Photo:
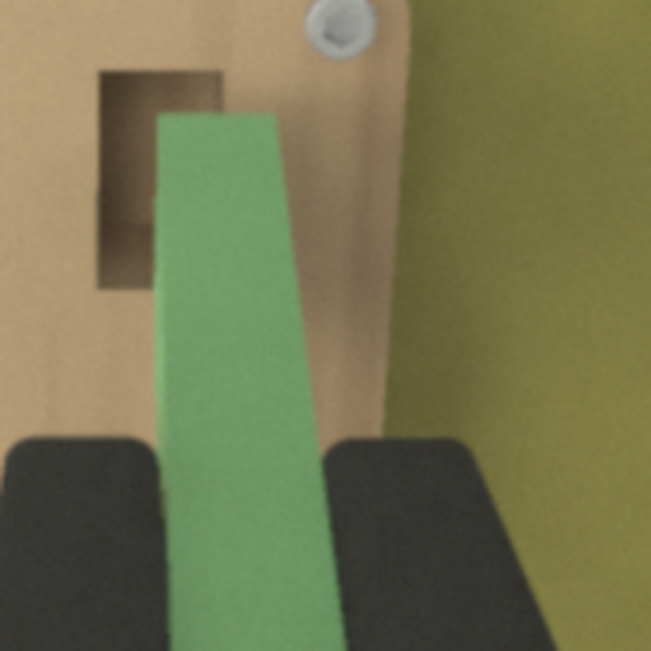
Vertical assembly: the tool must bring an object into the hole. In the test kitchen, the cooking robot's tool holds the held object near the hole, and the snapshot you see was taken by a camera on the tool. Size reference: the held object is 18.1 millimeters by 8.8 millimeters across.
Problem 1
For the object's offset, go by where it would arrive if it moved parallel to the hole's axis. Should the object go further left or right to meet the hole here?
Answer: left
